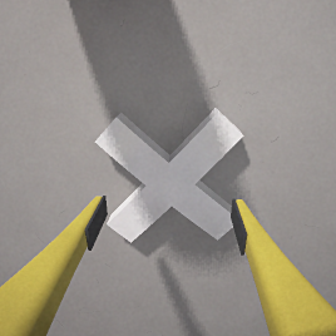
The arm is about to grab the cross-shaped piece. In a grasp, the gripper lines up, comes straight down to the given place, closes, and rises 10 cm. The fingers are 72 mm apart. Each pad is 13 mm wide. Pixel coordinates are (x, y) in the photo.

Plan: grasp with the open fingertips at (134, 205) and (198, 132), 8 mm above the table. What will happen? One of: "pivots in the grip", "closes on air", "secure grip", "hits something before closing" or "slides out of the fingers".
hits something before closing
